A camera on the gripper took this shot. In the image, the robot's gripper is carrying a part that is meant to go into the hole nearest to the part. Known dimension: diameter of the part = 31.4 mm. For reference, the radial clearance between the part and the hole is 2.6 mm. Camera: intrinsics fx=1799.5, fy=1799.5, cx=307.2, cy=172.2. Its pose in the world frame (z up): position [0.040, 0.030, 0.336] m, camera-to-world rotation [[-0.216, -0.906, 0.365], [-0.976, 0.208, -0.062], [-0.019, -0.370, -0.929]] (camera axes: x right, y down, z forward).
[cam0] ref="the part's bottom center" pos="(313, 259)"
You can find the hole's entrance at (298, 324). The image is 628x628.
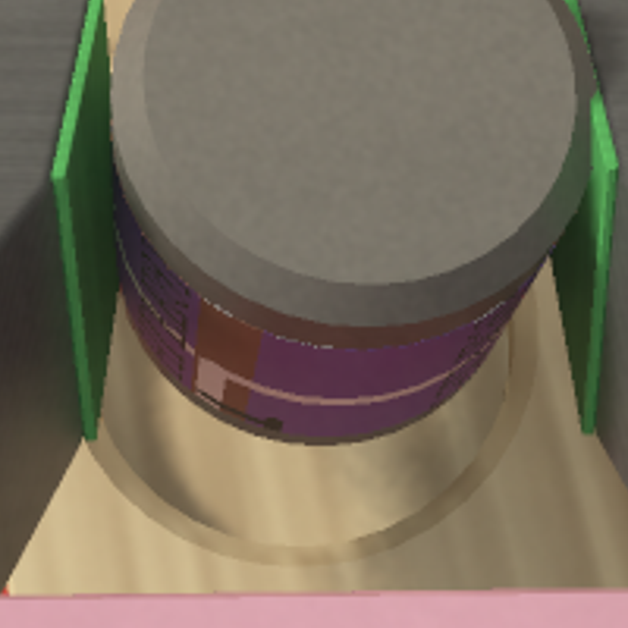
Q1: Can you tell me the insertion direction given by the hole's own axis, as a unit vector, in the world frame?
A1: [0.00, 0.00, -1.00]
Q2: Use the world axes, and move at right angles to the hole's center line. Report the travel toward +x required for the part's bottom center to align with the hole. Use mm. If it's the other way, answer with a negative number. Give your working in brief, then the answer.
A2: Move to the right ≈ -1.6 mm, along [-0.15, -0.99, 0.00]
Move further from the camera ≈ -2.0 mm, along [0.99, -0.15, 0.00]
x: -1.6 × -0.15 + -2.0 × 0.99 = -1.7 mm
=> -1.7
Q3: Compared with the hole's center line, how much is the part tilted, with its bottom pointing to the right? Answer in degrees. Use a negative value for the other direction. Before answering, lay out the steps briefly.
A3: Bottom at (313, 259)
30 mm back along its center line: (356, 97)
If it were straight, that would be at (305, 106)
The difference has a component of 51.4 px to the right
At about 15.62 px/mm, that's 51.4 / 15.62 = 3.3 mm
Its rear end leans asin(3.3 / 30) = 6° that way, so its bottom points to the left
=> -6
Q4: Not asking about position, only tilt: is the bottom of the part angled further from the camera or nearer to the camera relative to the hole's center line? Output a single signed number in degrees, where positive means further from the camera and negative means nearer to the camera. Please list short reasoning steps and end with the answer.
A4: If it were straight, the part would be seen about 19° from end-on
It's seen about 21° from end-on
Its rear end leans 21 - 19 = 2° further from the camera, so its bottom points nearer to the camera
=> -2
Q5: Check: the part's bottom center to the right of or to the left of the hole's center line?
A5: Right
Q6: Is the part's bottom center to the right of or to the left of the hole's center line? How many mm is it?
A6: 1.6 mm right
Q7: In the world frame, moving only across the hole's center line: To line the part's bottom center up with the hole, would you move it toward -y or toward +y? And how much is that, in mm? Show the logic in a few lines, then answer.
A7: Move to the right ≈ -1.6 mm, along [-0.15, -0.99, 0.00]
Move further from the camera ≈ -2.0 mm, along [0.99, -0.15, 0.00]
y: -1.6 × -0.99 + -2.0 × -0.15 = 1.9 mm
=> 1.9 mm +y
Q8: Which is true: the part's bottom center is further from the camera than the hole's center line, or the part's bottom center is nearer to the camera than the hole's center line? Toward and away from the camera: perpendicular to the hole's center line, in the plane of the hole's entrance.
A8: Further
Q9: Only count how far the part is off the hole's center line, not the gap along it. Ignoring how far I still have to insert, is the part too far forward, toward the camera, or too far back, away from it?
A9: It's too far back.
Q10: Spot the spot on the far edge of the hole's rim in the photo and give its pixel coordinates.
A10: (285, 126)
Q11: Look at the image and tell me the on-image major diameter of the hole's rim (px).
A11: 432
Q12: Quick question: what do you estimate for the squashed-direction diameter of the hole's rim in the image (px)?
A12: 413
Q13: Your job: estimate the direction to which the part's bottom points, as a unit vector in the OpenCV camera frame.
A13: [-0.09, 0.39, 0.92]
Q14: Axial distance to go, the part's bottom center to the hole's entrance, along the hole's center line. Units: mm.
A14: 10.7 mm
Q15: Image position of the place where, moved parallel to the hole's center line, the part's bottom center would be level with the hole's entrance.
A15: (315, 300)
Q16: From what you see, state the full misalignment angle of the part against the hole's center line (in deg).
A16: 6
